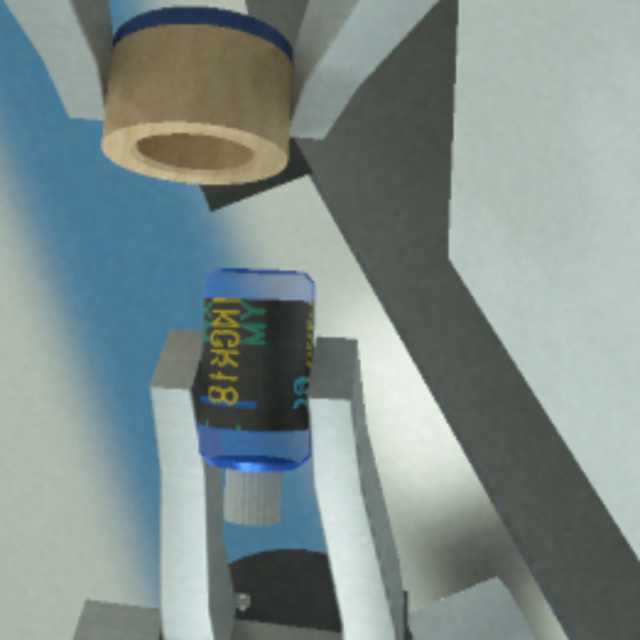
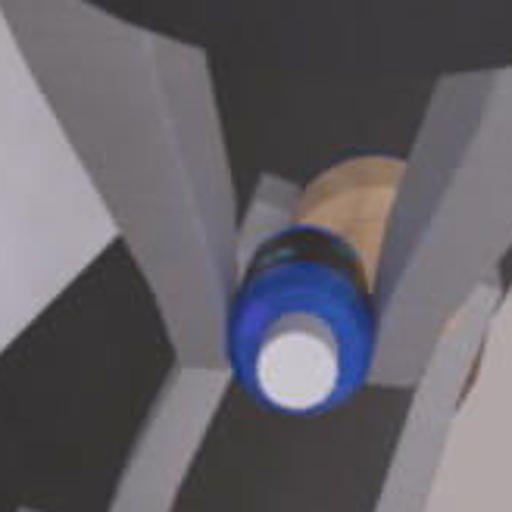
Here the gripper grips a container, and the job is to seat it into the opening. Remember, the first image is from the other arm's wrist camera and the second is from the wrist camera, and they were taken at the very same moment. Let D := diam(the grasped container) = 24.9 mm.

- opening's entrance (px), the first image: [194, 156]
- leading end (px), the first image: [260, 271]
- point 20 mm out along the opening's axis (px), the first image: [187, 242]
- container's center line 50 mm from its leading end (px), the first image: [252, 499]
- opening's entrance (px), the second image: [375, 281]
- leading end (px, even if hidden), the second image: [306, 286]
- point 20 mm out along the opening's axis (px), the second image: [377, 318]
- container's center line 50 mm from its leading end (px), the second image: [297, 363]
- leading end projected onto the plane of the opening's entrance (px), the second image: [309, 242]
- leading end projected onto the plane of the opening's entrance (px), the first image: [266, 167]

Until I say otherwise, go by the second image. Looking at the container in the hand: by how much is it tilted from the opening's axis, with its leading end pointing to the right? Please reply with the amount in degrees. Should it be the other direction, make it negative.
0

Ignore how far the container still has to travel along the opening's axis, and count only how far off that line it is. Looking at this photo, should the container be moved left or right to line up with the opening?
It should be moved right.

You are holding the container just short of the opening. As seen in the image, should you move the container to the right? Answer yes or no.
Yes

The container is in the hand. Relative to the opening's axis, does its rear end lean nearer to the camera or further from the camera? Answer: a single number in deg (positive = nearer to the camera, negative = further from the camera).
8

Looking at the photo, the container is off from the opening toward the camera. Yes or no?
Yes

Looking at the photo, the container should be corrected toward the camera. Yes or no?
No
